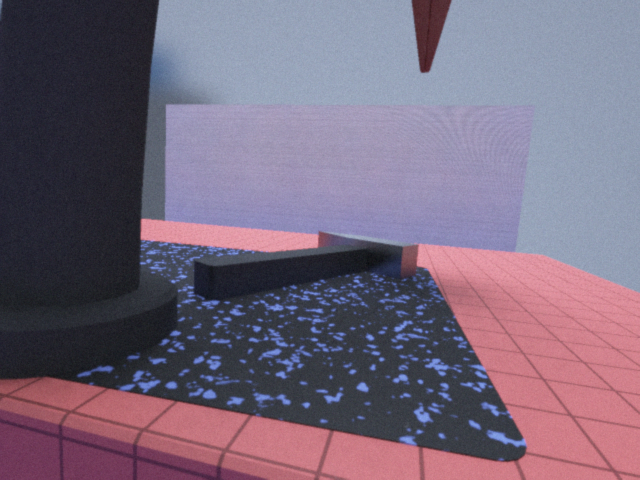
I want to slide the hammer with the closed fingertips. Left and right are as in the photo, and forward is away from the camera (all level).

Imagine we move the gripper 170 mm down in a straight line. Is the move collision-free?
No.
